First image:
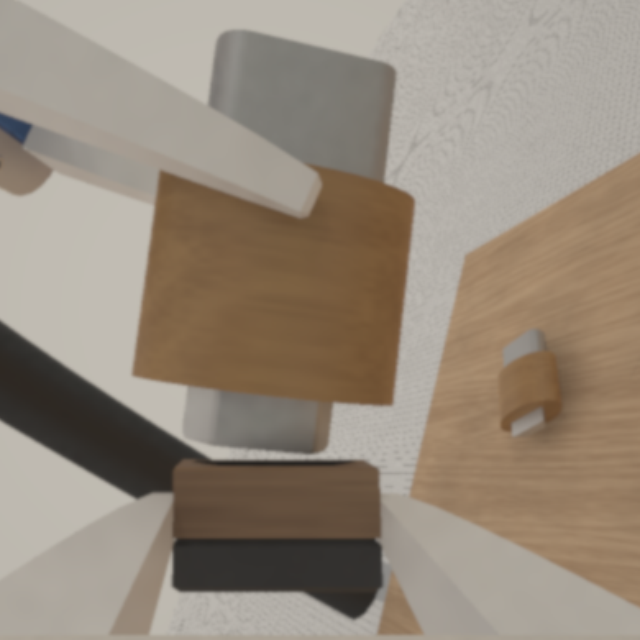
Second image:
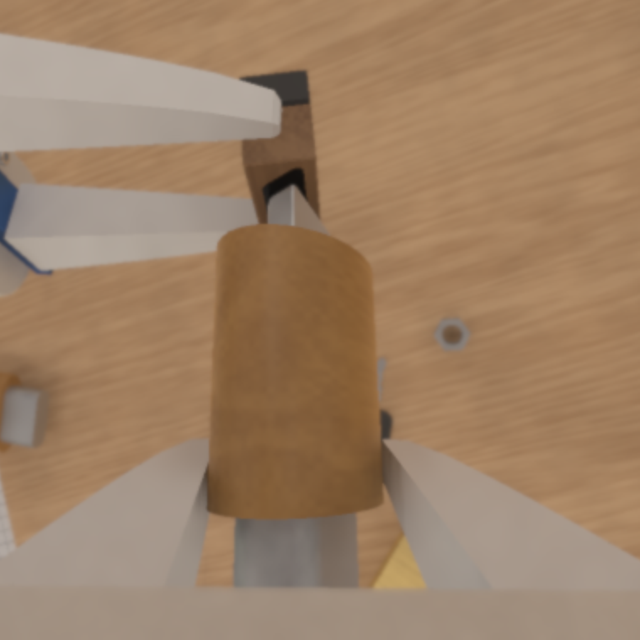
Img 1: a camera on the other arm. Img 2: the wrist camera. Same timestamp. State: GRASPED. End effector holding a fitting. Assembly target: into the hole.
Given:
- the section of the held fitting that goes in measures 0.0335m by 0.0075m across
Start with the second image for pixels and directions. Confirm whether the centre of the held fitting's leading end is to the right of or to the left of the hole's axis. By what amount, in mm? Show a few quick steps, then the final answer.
Tip at [299, 215], hole at [287, 211]
Gap along the axis ≈ 3.0 mm
Pushed straight in, it lands at [298, 203]
Its miss has a component of 11.2 px to the right
Scale that way ≈ 4.45 px/mm
Offset = 11.2 / 4.45 = 2.5 mm
Answer: 2.5 mm right

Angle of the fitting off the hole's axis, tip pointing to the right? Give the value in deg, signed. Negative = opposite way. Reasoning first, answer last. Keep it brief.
Tip at [299, 215]
50 mm back along its center line: [301, 456]
If it were straight, that would be at [319, 454]
The difference has a component of 18.4 px to the left
At about 5.31 px/mm, that's 18.4 / 5.31 = 3.5 mm
Its tail end leans asin(3.5 / 50) = 4° that way, so its tip points to the right
Answer: 4

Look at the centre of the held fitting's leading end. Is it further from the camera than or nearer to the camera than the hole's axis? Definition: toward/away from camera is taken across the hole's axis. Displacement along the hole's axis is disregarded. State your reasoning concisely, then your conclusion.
The second image: tip at [299, 215], hole at [287, 211]
The first image: tip at [259, 447], hole at [274, 463]
Let g be the gap along the axis, d the offset away from the second image's camera, and s the offset to the right in the second image
s ≈ 2.5 mm
In the second image it looks 1.1 mm out along the axis: 0.88 g + 0.48 d = 1.1
In the first image it looks -3.3 mm across the axis (right is positive): 1.0 d - 0.01 s = -3.3
Solving: g = 3.0 mm, d = -3.3 mm
Answer: nearer

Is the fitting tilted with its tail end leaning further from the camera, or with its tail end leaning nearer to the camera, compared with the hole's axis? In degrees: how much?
7° further

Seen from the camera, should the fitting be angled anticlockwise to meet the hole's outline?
No

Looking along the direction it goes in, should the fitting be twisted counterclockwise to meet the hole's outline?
No.

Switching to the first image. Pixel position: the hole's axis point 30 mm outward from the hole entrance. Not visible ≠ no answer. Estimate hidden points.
[273, 321]

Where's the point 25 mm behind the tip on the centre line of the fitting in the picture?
[273, 332]

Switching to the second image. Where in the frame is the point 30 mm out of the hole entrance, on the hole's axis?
[297, 338]

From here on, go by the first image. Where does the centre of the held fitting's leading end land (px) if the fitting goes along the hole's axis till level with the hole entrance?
[259, 461]

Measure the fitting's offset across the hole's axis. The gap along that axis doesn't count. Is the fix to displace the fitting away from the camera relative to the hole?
No

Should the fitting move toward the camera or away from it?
toward
